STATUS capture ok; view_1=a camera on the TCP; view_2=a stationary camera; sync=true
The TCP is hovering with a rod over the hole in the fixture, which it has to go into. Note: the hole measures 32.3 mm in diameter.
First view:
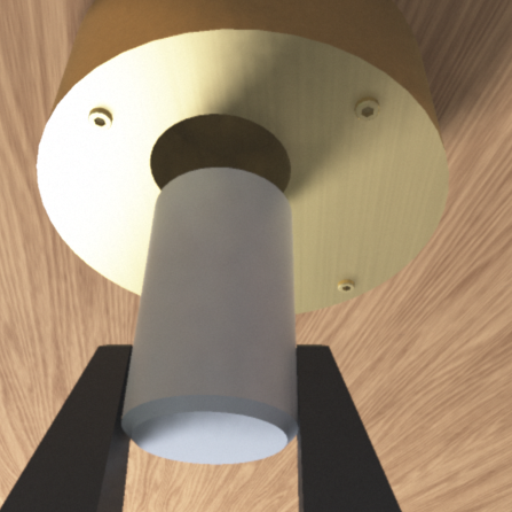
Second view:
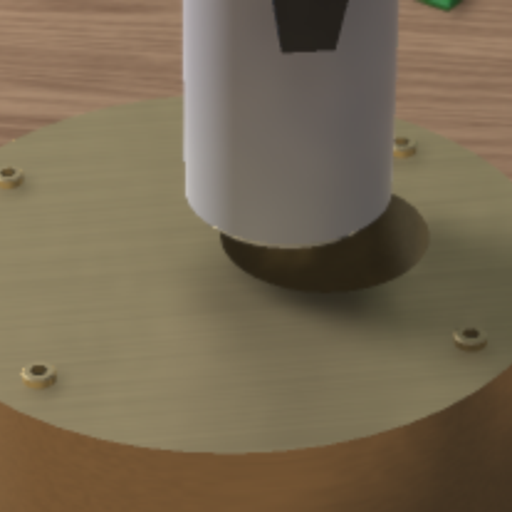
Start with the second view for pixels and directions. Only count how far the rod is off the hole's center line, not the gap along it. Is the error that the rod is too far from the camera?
No
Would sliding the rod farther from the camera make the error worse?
No
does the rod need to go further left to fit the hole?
no
